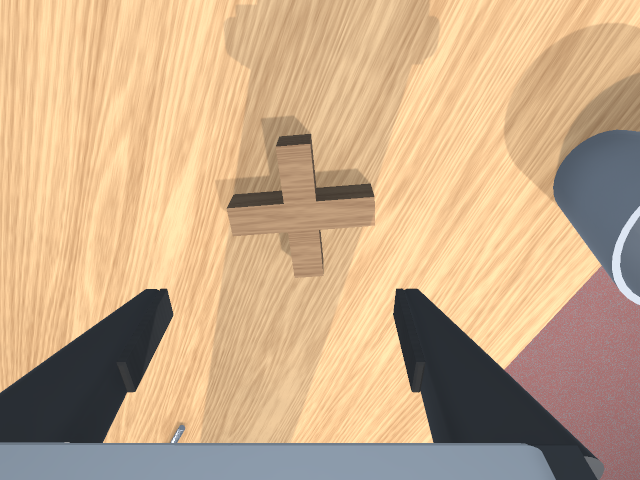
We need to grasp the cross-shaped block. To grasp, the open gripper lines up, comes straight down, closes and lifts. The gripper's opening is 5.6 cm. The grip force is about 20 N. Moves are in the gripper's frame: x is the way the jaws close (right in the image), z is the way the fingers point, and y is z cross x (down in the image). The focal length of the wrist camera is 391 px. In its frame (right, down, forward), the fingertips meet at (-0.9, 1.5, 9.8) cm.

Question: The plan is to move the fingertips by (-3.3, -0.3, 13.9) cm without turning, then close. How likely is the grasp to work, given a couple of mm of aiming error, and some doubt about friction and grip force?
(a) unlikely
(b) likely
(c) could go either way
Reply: a

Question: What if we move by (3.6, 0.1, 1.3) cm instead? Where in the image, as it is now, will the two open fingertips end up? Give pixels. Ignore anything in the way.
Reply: (314, 274) and (513, 273)

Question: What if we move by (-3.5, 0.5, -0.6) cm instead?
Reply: (27, 332) and (254, 332)

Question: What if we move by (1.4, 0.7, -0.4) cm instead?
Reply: (226, 335) and (450, 335)

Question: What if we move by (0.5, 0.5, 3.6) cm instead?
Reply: (226, 244) and (391, 244)

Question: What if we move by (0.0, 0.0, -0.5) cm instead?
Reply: (164, 313) and (397, 313)

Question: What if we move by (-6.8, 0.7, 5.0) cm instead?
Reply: (37, 232) and (187, 231)
